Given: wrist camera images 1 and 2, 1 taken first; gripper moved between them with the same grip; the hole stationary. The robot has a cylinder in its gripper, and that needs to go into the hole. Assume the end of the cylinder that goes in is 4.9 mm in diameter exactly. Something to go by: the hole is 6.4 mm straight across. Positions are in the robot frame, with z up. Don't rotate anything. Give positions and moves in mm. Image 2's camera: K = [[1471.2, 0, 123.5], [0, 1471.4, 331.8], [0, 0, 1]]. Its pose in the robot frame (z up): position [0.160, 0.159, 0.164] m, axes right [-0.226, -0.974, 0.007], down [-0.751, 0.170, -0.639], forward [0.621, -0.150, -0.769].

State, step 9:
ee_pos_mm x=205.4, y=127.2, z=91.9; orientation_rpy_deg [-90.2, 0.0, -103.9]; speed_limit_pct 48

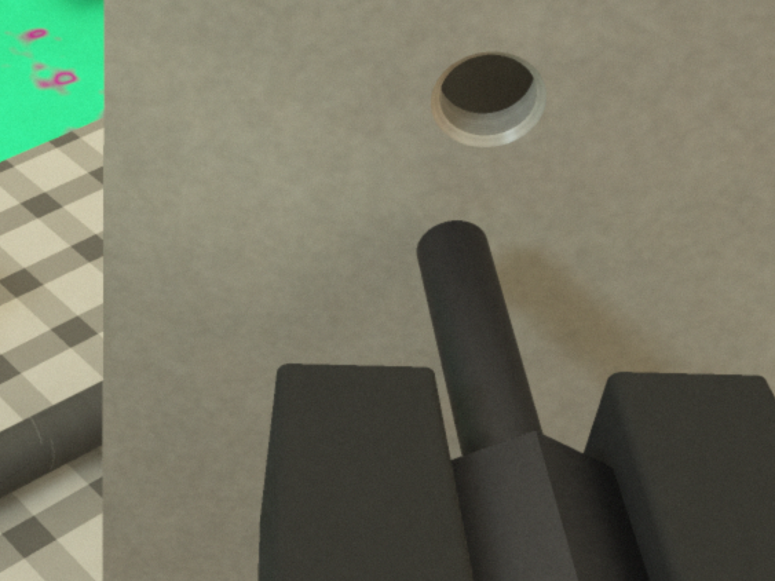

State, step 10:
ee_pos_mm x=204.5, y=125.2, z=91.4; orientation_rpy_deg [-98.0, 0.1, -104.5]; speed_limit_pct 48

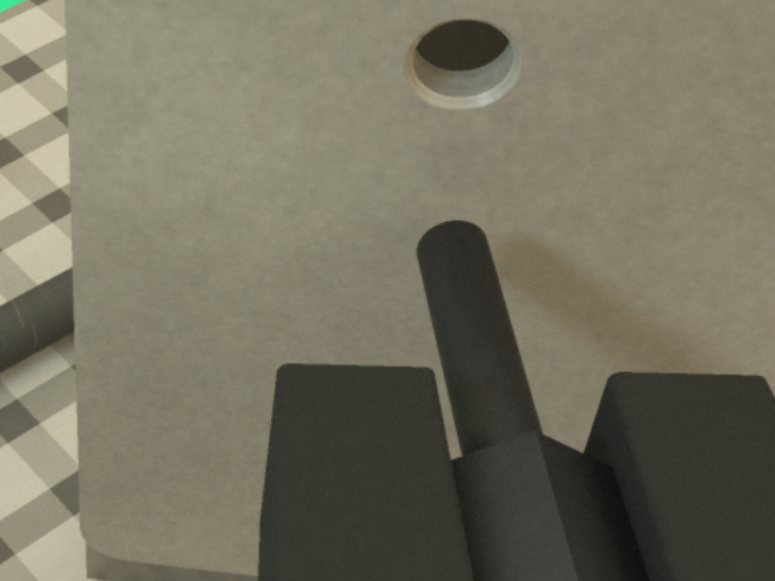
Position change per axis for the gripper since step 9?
x=-0.9, y=-2.0, z=-0.5
